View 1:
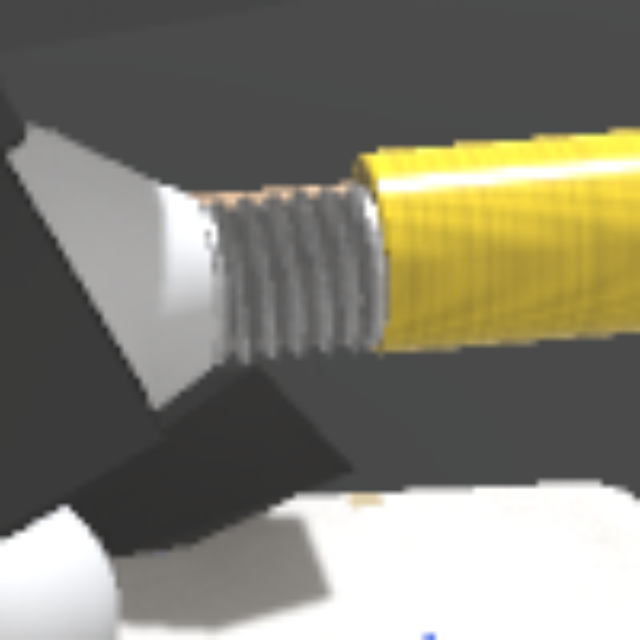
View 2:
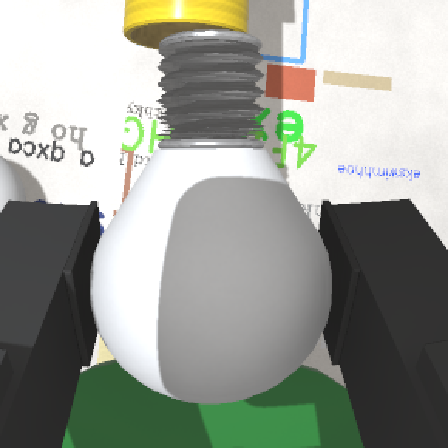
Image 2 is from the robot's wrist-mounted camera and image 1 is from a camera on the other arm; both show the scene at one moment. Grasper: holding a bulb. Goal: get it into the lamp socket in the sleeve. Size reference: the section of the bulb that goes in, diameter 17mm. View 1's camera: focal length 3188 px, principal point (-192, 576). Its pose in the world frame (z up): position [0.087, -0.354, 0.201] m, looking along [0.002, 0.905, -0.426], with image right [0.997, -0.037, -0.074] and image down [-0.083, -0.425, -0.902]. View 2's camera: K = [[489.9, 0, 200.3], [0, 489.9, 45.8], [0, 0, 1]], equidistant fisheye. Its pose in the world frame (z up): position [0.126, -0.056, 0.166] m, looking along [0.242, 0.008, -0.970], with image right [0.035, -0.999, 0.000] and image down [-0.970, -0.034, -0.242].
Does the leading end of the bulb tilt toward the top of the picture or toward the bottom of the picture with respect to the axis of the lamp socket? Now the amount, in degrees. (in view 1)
1° up
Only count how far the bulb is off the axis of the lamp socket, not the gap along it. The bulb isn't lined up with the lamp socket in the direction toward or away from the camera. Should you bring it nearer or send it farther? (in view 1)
Farther
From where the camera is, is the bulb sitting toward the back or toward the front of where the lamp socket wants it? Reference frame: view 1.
front
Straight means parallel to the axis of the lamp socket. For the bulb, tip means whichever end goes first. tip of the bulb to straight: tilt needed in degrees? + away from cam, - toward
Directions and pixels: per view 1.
-2°
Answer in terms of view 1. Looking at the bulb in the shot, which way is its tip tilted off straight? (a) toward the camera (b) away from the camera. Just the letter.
b
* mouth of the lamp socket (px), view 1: (366, 254)
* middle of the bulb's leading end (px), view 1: (369, 266)
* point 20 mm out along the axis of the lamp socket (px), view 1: (167, 270)
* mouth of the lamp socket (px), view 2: (185, 39)
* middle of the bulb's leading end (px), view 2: (210, 42)
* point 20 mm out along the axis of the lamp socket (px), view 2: (180, 165)
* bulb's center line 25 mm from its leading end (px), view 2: (210, 201)
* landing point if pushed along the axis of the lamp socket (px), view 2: (210, 39)
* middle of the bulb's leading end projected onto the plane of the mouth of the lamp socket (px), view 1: (374, 265)
